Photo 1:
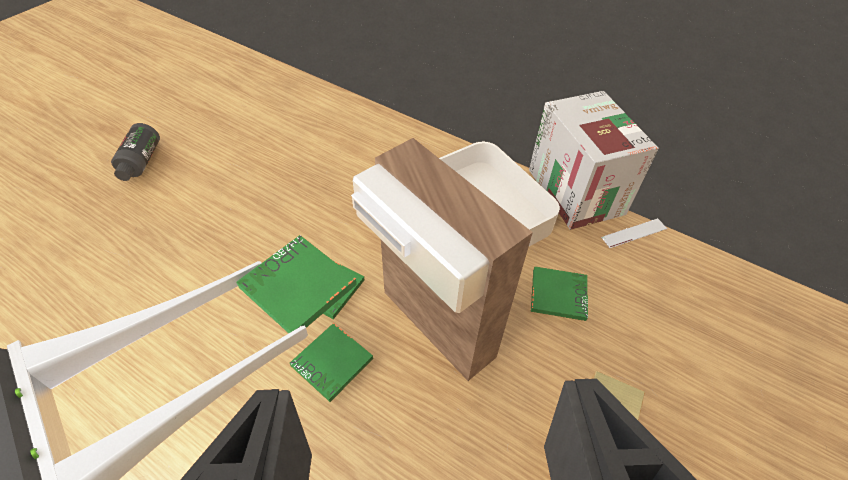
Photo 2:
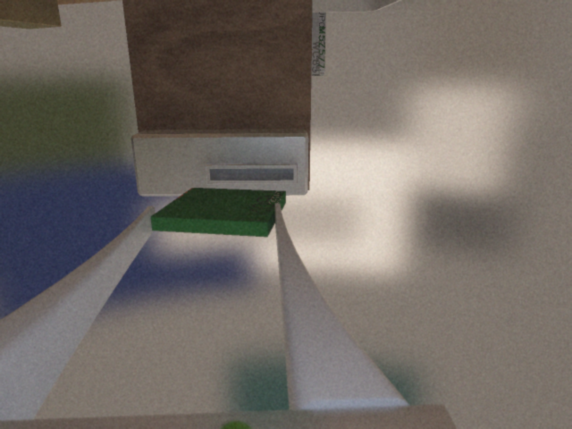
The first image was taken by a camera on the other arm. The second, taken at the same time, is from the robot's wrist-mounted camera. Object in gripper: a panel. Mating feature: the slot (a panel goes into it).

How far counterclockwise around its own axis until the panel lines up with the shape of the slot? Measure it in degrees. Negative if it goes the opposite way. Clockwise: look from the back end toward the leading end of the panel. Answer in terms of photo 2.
0

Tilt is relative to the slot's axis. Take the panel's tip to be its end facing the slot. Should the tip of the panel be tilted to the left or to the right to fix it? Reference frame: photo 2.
The tip should be tilted to the left.

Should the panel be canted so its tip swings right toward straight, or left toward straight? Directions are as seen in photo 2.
Left

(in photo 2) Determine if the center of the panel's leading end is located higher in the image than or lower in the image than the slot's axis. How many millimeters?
1.3 mm lower

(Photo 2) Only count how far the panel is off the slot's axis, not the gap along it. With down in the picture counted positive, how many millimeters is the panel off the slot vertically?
1.3 mm

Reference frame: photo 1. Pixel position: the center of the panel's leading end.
[327, 258]

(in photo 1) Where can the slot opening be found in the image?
[377, 225]

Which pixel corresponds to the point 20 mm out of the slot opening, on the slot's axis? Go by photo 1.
[351, 241]

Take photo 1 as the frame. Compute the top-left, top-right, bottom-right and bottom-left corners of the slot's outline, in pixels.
[353, 199], [401, 245], [401, 253], [354, 207]

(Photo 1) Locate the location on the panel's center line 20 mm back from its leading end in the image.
[301, 279]

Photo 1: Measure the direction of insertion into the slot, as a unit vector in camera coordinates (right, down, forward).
[0.76, -0.49, 0.42]

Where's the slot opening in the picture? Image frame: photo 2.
[251, 174]

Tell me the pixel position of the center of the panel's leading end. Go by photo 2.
[238, 195]

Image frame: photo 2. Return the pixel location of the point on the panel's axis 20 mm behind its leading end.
[227, 206]

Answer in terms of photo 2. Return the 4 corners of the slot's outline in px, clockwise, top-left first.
[209, 168], [293, 168], [293, 180], [210, 180]

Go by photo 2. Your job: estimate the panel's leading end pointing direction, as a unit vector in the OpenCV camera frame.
[0.17, -0.32, 0.93]

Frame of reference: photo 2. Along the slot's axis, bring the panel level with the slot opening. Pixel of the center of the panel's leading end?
[245, 176]

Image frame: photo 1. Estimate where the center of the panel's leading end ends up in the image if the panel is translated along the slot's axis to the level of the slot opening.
[380, 227]
